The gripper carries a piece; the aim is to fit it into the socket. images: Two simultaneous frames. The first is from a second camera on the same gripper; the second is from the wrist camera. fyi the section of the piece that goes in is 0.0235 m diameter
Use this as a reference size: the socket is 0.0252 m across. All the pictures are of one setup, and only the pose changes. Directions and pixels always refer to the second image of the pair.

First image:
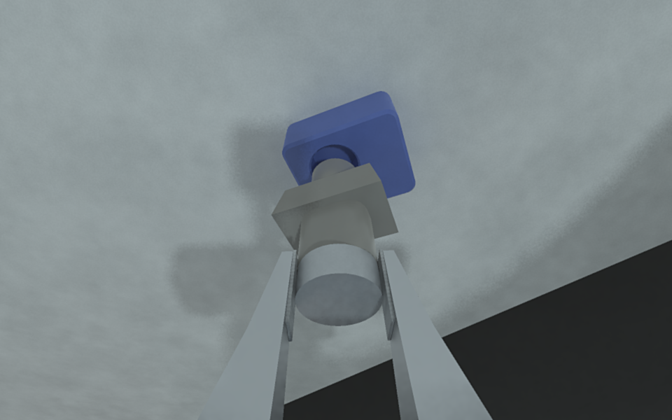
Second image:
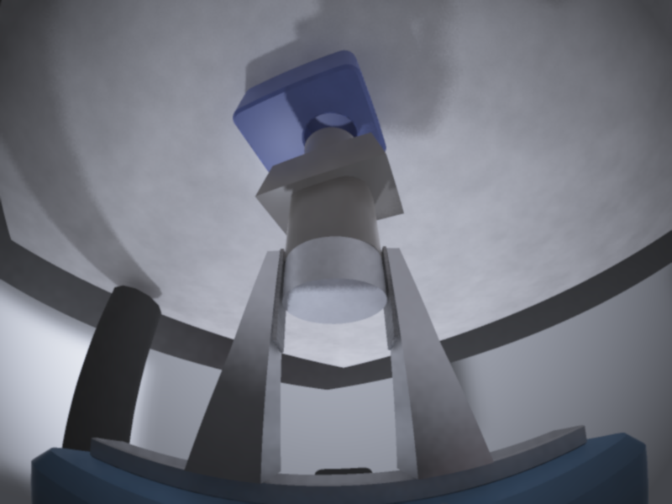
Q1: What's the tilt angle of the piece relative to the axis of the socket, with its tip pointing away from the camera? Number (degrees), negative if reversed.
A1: 0

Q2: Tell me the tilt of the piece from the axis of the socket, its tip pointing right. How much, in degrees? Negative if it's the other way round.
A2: 0

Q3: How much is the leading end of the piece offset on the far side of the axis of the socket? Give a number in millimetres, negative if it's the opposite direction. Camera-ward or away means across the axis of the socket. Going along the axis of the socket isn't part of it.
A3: 0

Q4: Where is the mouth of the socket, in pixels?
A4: (330, 137)

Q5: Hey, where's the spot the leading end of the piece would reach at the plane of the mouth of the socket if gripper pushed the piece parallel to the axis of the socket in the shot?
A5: (330, 137)

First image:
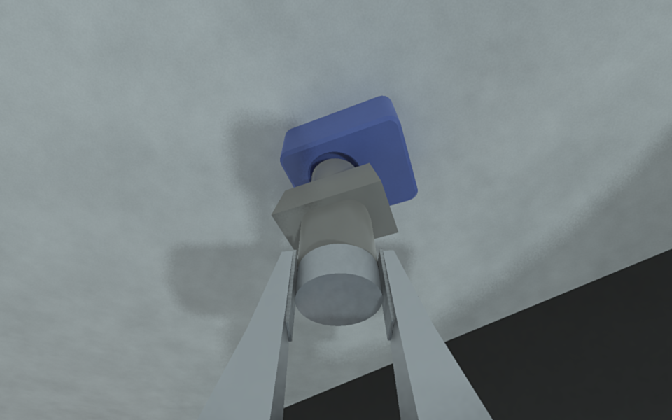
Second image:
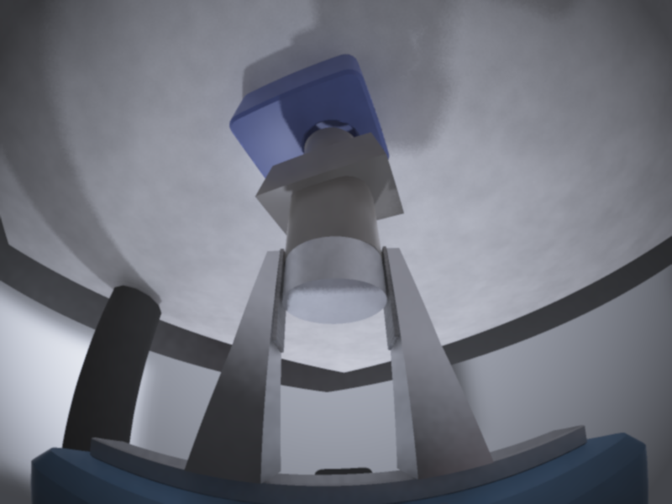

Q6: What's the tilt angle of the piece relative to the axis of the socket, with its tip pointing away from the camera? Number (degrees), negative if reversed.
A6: 0

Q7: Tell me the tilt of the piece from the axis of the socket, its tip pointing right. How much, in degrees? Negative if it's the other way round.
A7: 0

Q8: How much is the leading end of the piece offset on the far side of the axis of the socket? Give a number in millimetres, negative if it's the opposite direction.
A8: 0

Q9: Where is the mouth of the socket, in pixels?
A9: (331, 145)

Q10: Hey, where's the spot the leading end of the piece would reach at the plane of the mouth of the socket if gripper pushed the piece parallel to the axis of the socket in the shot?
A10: (331, 145)

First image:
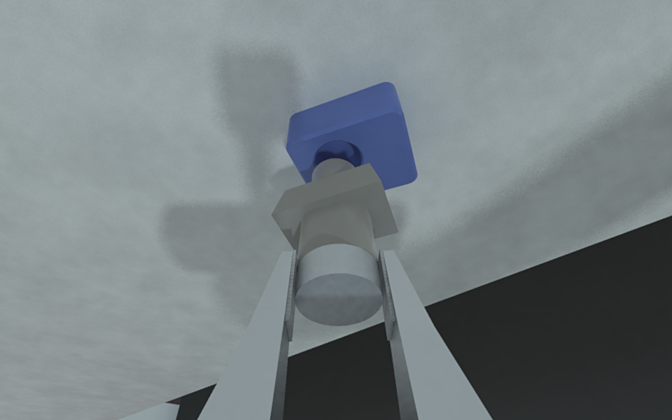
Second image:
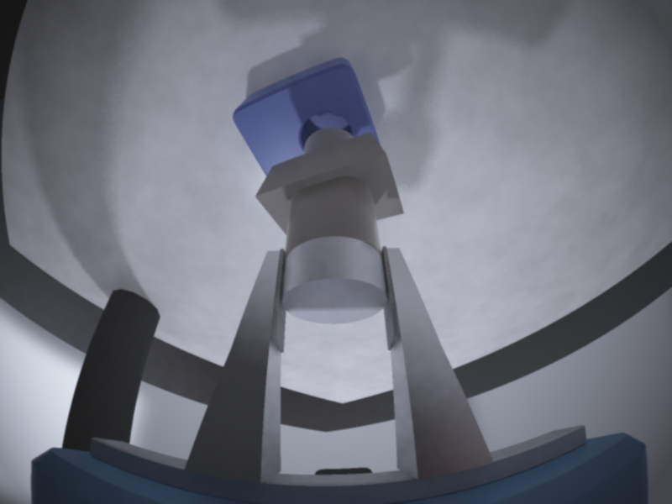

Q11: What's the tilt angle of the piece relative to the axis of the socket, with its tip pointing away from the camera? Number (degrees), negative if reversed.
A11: -9

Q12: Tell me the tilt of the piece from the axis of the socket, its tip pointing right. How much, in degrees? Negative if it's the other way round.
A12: -1

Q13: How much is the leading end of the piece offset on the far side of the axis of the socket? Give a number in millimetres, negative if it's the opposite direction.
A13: 0

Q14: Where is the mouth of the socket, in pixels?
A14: (326, 137)

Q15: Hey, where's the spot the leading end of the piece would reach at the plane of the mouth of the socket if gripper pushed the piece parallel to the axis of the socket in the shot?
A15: (331, 137)

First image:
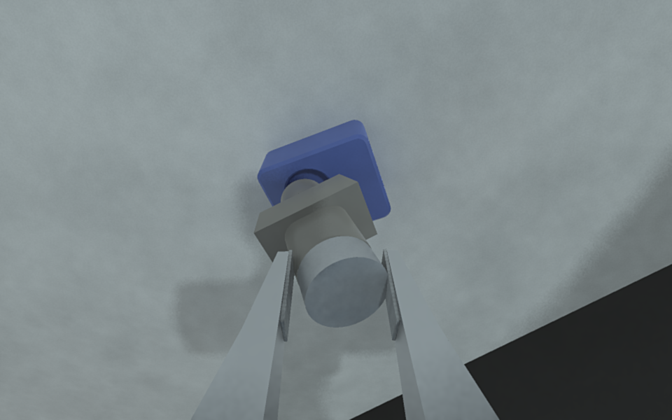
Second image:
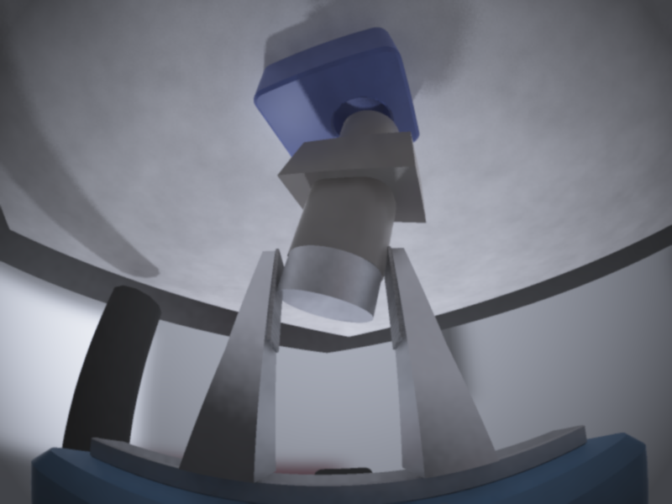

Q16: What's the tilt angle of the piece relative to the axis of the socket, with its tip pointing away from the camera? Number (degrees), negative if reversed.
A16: -1

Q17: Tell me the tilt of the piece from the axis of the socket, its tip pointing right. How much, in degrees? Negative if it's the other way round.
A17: 16

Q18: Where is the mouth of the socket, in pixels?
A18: (362, 122)

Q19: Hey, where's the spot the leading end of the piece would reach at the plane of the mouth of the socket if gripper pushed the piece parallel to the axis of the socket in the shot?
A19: (369, 122)
